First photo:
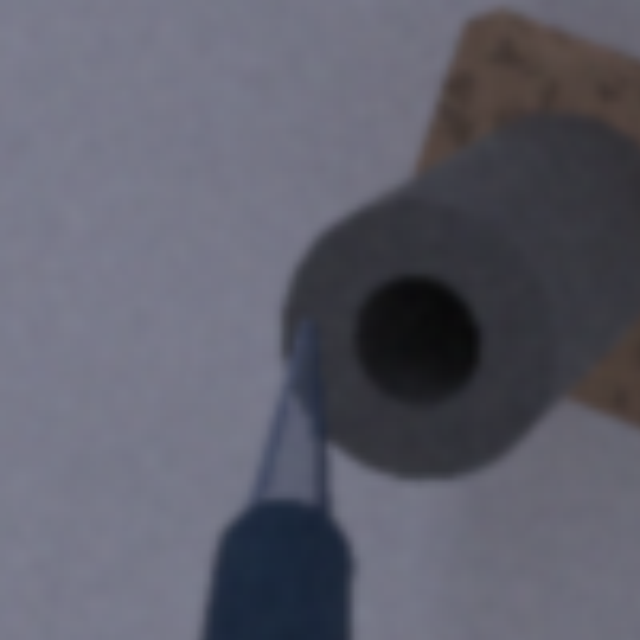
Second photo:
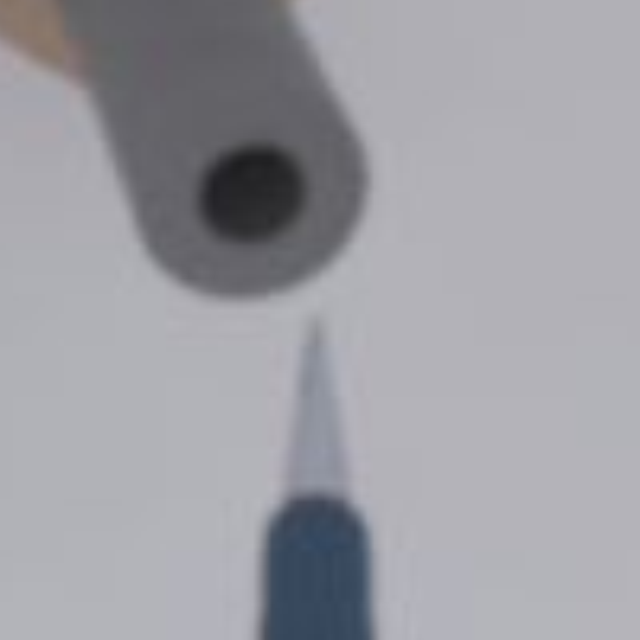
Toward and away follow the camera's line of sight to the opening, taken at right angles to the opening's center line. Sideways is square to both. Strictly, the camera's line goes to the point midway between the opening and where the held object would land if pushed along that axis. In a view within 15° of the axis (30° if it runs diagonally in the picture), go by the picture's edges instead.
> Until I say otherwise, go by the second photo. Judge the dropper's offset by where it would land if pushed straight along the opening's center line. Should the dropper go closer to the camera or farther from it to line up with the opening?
Closer
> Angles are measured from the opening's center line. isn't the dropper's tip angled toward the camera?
no
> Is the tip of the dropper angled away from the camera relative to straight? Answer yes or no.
yes
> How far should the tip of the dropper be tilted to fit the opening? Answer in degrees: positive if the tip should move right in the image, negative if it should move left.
-9°
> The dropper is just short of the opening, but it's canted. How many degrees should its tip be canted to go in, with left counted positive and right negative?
+9°
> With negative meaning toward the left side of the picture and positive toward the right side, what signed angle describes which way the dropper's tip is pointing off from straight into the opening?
+9°
